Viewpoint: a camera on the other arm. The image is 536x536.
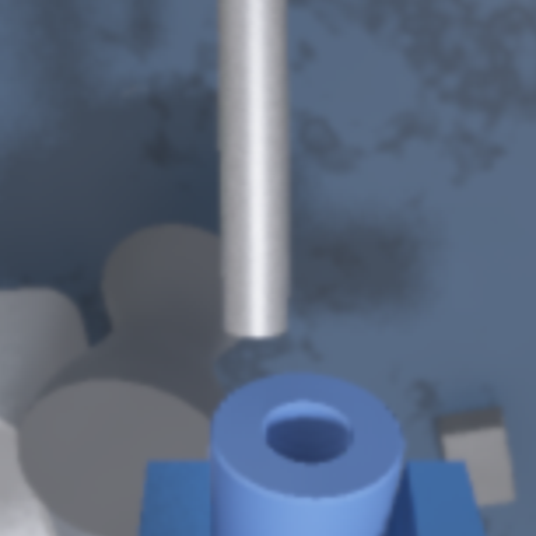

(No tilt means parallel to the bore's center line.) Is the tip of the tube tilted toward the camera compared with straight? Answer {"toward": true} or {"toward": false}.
{"toward": true}

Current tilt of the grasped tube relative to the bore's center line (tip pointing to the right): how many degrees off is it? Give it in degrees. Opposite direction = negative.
4

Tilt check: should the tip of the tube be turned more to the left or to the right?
left

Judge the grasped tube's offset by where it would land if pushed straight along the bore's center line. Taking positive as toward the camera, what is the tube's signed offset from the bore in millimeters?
-3.0 mm

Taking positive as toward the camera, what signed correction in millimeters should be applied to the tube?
+3.0 mm

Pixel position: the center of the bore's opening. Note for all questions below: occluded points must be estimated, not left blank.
[307, 431]

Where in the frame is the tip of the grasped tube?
[255, 327]

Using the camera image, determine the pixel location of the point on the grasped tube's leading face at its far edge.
[257, 318]

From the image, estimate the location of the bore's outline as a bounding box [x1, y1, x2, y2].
[266, 404, 349, 460]

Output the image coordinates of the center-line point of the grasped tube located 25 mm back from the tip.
[253, 55]

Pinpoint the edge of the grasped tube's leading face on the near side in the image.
[252, 336]

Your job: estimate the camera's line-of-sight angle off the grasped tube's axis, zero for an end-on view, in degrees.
74°

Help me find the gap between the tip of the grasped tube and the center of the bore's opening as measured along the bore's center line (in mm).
9.6 mm

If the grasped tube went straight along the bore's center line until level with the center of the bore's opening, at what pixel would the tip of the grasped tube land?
[250, 406]

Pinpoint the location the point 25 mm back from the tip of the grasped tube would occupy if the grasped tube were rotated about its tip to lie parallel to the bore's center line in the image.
[268, 75]
